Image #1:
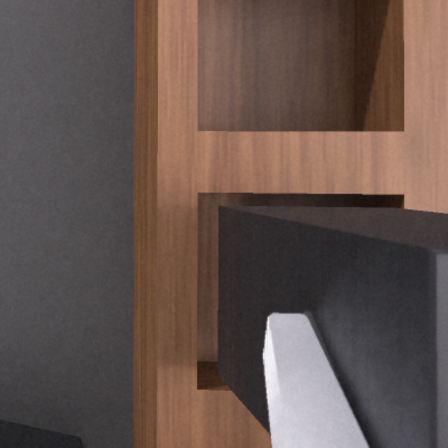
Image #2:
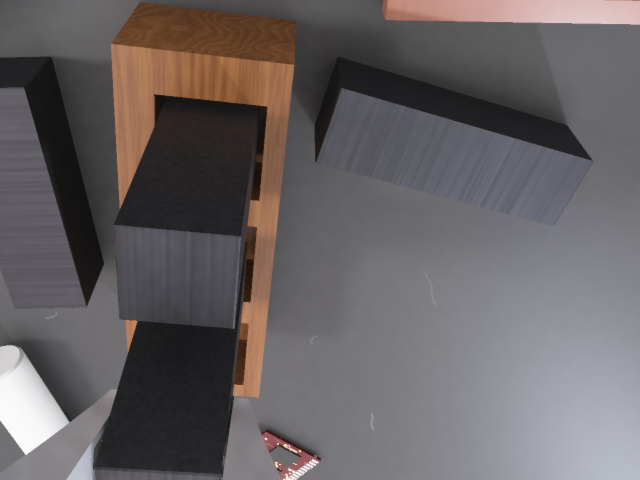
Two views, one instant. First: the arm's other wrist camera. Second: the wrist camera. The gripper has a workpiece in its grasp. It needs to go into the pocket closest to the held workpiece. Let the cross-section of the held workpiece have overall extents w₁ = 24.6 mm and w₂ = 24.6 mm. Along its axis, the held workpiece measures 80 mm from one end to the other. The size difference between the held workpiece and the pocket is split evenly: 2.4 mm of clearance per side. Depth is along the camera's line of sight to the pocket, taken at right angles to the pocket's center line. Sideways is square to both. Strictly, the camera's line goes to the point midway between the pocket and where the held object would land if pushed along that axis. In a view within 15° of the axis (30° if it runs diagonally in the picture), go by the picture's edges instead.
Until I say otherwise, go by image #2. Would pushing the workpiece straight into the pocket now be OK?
Yes. It's lined up and straight, so guide it straight in.
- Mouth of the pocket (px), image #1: (299, 293)
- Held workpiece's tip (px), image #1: (305, 292)
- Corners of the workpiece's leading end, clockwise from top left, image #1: (217, 205), (395, 207), (395, 380), (217, 374)
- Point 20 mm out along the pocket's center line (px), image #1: (341, 312)
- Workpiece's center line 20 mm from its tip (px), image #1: (348, 311)
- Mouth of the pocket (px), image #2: (205, 262)
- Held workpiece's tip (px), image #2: (204, 270)
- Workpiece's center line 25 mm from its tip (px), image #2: (193, 327)
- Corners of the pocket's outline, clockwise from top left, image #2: (156, 217), (257, 227), (250, 302), (157, 294)
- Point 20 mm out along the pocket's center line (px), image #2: (197, 304)
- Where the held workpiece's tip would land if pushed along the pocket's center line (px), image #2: (205, 263)
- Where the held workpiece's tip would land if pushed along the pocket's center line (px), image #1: (299, 289)
